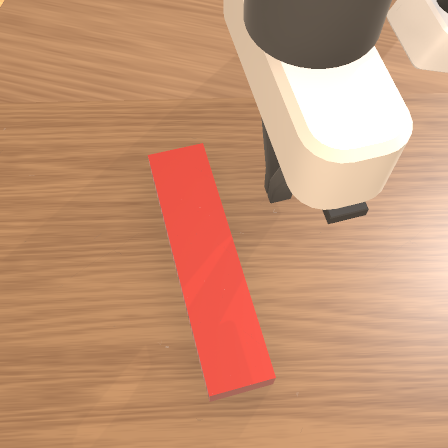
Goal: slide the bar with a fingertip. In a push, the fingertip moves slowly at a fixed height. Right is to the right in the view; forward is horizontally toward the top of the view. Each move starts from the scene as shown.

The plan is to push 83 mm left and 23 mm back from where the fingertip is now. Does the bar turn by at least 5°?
Yes.

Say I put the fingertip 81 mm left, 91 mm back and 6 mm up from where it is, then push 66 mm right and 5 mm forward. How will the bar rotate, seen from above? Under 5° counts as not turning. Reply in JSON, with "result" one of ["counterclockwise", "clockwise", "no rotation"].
{"result": "counterclockwise"}

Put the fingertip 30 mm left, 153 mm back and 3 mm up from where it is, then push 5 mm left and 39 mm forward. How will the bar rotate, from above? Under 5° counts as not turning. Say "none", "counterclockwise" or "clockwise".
none

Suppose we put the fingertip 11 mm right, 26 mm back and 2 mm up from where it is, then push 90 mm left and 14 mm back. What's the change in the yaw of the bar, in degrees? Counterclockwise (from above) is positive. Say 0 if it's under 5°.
38

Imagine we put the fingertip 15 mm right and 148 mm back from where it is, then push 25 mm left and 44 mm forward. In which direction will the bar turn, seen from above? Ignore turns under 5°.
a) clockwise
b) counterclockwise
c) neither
c

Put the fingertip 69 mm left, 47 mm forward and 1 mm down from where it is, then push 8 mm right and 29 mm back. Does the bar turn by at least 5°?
No

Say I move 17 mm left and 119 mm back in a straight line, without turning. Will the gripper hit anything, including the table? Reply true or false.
true

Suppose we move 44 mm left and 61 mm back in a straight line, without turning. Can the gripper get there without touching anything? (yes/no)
no

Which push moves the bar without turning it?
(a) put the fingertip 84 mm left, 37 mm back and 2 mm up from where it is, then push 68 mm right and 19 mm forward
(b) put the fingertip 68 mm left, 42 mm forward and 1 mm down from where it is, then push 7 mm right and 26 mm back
(b)

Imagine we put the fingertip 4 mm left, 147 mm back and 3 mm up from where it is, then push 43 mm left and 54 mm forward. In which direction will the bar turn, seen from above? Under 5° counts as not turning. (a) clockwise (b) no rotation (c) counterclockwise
a

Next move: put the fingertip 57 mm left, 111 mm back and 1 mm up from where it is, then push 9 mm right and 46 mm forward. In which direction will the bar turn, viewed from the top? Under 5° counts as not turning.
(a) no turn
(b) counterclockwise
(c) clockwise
b

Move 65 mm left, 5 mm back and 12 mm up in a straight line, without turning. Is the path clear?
No

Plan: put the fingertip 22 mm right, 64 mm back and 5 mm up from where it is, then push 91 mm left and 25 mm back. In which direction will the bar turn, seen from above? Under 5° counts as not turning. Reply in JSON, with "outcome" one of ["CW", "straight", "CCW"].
{"outcome": "CW"}

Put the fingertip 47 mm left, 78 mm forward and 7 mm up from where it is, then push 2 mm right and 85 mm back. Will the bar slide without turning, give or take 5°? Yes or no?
Yes
